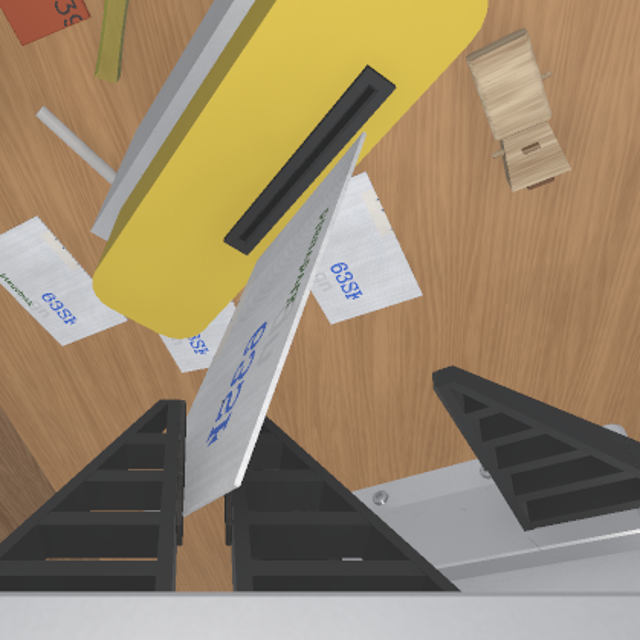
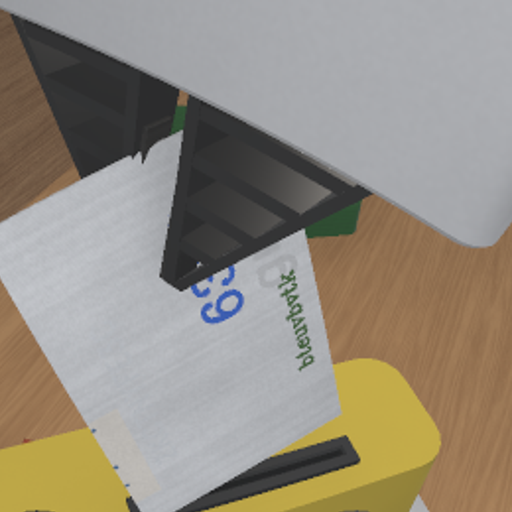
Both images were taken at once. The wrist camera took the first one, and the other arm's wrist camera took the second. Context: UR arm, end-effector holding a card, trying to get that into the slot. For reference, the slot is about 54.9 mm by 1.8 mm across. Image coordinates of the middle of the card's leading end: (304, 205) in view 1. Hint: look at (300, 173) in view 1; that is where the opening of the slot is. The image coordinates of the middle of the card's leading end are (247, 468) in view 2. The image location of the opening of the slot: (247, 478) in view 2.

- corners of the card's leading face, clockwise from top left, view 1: (360, 135), (363, 137), (262, 258), (259, 257)
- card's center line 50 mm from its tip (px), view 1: (241, 358)
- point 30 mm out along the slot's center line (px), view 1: (300, 239)
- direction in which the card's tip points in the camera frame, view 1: [0.36, -0.72, 0.59]
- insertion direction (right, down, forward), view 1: [0.12, -0.65, 0.75]
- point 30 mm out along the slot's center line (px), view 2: (258, 403)
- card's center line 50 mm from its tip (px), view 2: (189, 317)
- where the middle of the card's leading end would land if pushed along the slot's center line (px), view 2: (244, 490)
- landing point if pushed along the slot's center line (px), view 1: (304, 185)
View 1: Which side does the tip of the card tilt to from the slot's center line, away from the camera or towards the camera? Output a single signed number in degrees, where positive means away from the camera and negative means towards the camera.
-8
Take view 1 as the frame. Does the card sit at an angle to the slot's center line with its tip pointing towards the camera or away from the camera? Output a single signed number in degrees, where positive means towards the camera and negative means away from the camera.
8
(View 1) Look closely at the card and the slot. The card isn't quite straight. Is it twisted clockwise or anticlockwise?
anticlockwise
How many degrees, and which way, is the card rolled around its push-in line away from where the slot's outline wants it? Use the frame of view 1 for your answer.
7° counterclockwise.
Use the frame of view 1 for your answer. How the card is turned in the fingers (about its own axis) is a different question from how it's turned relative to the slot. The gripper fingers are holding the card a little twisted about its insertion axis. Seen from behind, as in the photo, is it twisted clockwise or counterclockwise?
Clockwise
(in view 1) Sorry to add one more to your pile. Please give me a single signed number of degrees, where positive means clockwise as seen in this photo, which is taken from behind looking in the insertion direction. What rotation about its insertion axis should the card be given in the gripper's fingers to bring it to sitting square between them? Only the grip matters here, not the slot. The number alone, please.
-23
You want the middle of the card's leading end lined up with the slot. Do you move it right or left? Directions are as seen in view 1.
left
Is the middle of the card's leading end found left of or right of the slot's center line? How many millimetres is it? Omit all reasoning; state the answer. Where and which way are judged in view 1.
right, 1.1 mm
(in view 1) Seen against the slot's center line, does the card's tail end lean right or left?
left
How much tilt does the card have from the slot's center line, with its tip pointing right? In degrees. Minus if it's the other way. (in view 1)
15
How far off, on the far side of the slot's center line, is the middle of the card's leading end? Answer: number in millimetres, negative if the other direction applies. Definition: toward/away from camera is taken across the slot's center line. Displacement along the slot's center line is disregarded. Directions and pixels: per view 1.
3.6
